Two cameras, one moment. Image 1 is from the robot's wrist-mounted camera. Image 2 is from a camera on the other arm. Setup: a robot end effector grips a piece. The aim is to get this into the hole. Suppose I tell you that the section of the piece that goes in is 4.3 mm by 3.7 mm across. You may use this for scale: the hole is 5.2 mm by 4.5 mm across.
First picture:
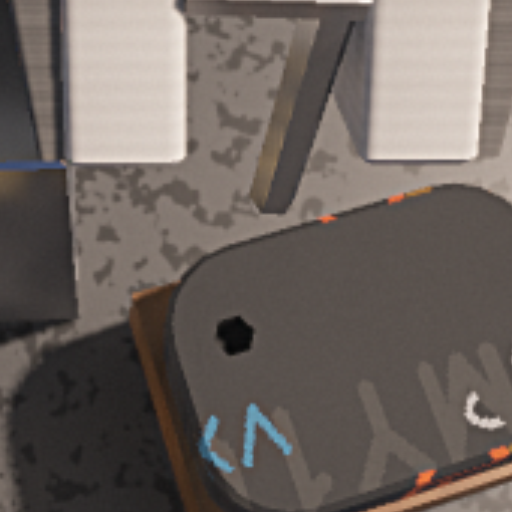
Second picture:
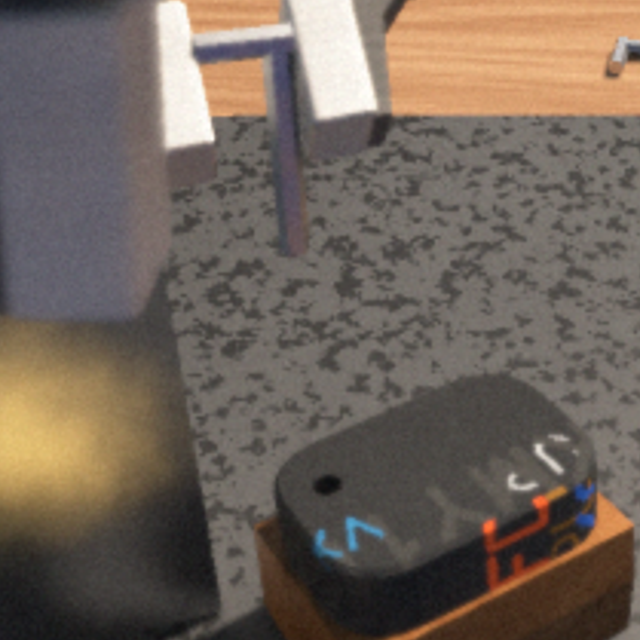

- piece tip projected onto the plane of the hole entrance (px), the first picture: (241, 326)
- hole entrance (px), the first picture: (234, 335)
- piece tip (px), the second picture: (295, 251)

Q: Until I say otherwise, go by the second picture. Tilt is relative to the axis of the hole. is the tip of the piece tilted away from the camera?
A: no
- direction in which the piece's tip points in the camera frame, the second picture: [0.05, 0.90, 0.43]
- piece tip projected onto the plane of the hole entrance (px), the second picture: (331, 479)
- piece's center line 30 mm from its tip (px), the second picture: (276, 44)
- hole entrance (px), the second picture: (326, 485)

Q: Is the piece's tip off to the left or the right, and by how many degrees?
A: The left, 3°
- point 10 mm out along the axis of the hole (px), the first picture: (239, 312)
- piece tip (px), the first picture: (271, 197)

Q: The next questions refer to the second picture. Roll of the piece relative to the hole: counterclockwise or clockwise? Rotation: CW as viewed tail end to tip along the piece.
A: clockwise

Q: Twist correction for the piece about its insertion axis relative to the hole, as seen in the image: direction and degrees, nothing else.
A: counterclockwise 16°
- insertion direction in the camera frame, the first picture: [-0.02, 0.41, 0.91]
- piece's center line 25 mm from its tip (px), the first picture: (321, 35)
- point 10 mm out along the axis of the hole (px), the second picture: (319, 436)

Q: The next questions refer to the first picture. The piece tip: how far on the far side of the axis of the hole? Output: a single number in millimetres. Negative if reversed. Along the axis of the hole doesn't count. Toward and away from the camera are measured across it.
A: +1.3
